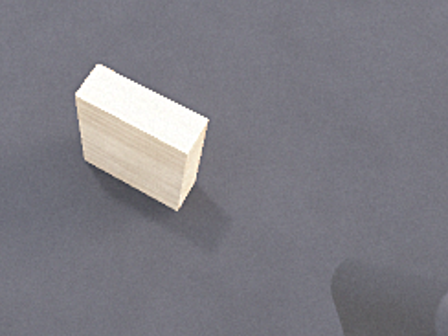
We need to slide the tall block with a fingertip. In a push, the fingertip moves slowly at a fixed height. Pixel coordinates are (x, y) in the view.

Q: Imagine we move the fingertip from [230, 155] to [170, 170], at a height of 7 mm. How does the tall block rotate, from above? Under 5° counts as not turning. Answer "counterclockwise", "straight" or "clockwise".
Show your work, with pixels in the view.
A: In the view, it goes mostly left.
The center of mass is at [139, 141]. Projected to the push's height, it's at [139, 164].
The push's line passes below the center of mass.
Pushing left, below the center of mass, turns it clockwise.
Answer: clockwise
